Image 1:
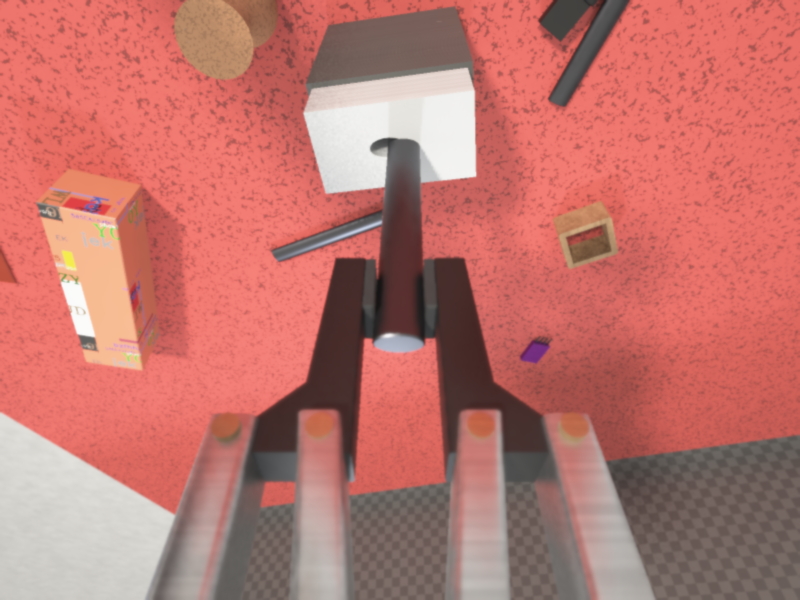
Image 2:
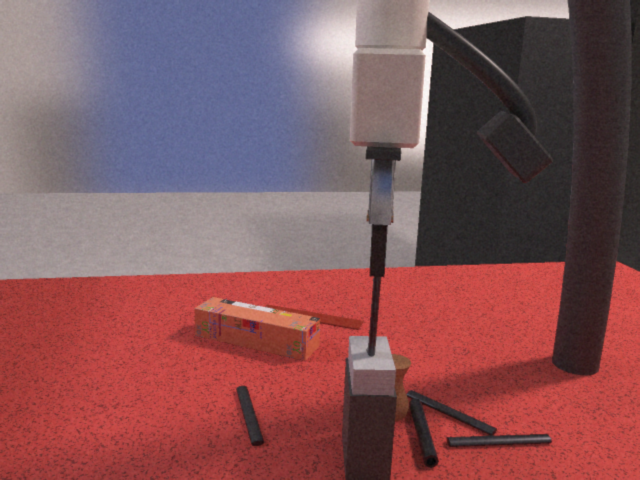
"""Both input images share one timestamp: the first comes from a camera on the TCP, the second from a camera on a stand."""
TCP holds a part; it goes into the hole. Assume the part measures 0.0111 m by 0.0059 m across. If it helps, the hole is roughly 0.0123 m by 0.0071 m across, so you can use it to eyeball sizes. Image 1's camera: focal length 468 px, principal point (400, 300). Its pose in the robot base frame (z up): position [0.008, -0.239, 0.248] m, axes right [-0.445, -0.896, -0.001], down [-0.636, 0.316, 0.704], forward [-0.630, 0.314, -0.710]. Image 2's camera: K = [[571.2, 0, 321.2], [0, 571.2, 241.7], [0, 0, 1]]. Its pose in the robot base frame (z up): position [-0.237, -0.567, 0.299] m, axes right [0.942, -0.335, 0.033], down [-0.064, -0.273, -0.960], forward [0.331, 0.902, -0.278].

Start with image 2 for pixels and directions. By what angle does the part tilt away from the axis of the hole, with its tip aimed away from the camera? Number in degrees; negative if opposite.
-1
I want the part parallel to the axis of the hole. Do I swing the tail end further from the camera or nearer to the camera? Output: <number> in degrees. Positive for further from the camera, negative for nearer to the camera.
-1
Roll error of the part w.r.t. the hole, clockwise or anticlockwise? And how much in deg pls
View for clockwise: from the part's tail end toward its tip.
Clockwise, 7°
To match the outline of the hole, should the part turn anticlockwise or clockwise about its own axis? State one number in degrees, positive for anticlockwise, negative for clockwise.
+7
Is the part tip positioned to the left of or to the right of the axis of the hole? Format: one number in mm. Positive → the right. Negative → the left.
+0.6
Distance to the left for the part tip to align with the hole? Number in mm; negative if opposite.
+0.6
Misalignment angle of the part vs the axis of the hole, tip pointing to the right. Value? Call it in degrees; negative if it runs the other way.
-1
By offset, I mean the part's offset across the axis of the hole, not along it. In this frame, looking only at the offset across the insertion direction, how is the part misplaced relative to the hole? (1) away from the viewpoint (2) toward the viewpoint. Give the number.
2
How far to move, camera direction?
5.7 mm away from the camera.
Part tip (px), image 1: (403, 146)
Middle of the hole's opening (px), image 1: (387, 147)
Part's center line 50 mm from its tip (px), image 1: (401, 230)
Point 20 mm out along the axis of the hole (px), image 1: (386, 177)
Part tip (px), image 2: (371, 353)
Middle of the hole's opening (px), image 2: (370, 350)
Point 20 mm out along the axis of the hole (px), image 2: (372, 327)
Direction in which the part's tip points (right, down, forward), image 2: [-0.05, 0.96, 0.26]
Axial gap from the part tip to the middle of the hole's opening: 0.2 mm
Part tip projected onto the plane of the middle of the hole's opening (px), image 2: (371, 354)
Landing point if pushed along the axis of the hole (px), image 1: (403, 145)
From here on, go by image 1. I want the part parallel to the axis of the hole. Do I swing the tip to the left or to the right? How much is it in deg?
Left, 1°
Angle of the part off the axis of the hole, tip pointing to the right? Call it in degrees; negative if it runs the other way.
+1
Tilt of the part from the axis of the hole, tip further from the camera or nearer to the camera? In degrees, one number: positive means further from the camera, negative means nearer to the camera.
+1
